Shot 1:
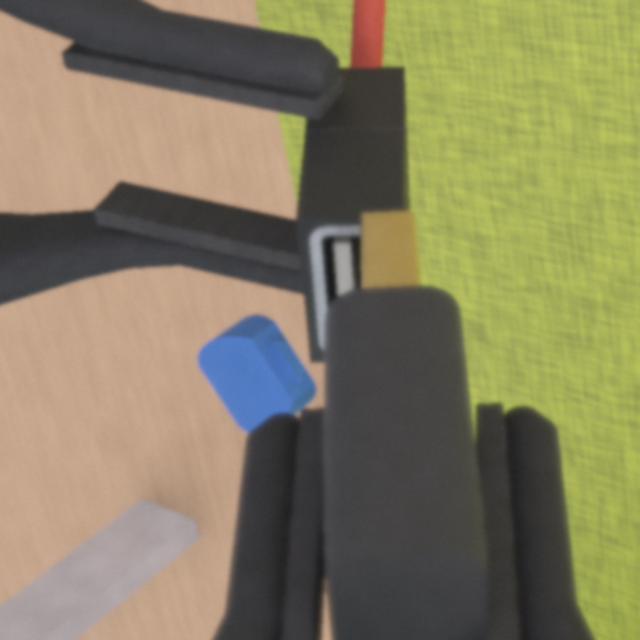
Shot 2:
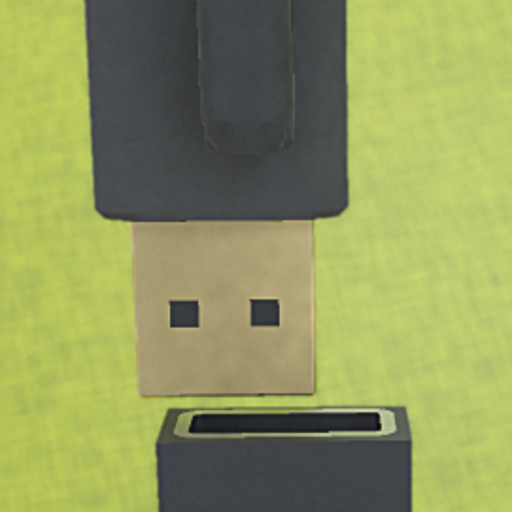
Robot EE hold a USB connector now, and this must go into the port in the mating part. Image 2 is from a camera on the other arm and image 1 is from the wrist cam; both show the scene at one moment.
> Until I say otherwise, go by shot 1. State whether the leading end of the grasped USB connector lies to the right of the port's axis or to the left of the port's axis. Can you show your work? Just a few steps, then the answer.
Tip at (390, 266), port at (355, 292)
Gap along the axis ≈ 1.5 mm
Pushed straight in, it lands at (390, 256)
Its miss has a component of 33.8 px to the right
Scale that way ≈ 11.64 px/mm
Offset = 33.8 / 11.64 = 2.9 mm
=> right
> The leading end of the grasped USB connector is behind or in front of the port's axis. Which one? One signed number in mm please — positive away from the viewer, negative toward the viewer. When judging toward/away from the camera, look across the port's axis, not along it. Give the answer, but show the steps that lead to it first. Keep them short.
Shot 1: tip at (390, 266), port at (355, 292)
Shot 2: tip at (229, 391), port at (285, 423)
Let g be the gap along the axis, d the offset away from shot 1's camera, and s the offset to the right in shot 1
s ≈ 2.9 mm
In shot 1 it looks -2.2 mm out along the axis: 0.64 g + 0.76 d - 0.01 s = -2.2
In shot 2 it looks 2.3 mm out along the axis: 0.97 g - 0.03 d + 0.26 s = 2.3
Solving: g = 1.5 mm, d = -4.1 mm
=> -4.1
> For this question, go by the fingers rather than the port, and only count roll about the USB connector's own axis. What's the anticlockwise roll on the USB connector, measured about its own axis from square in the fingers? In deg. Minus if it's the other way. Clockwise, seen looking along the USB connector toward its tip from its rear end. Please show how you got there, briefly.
Across its tip, its midline runs from (363, 268) to (416, 265)
Square in the fingers, that would run from (363, 268) to (416, 265)
So it's rolled about 0°
=> 0
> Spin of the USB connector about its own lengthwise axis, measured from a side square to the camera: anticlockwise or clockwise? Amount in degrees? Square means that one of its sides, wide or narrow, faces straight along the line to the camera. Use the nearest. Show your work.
Across its tip, its midline runs from (363, 268) to (416, 265)
Square to the camera, that would run from (363, 268) to (416, 265)
So it's rolled about 0°
=> 0°
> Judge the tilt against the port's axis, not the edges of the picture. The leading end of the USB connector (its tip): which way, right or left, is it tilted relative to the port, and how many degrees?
Left, 3°
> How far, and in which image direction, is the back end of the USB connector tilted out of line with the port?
3° to the right
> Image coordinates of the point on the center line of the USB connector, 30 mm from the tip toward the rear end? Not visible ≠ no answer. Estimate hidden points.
(404, 541)
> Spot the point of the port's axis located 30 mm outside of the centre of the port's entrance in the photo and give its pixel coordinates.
(342, 564)
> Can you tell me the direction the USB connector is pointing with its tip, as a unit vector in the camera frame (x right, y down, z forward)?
[-0.10, -0.61, 0.79]
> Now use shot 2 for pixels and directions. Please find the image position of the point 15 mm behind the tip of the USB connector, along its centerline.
(222, 168)
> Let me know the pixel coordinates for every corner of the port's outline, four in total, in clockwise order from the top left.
(193, 414), (379, 412), (382, 432), (187, 434)
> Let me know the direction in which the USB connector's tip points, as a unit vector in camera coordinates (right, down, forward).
[0.01, 0.97, 0.25]
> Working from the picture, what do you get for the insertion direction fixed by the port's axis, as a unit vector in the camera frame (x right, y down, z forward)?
[0.00, 0.96, 0.29]
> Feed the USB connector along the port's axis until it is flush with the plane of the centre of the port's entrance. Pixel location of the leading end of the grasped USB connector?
(229, 411)
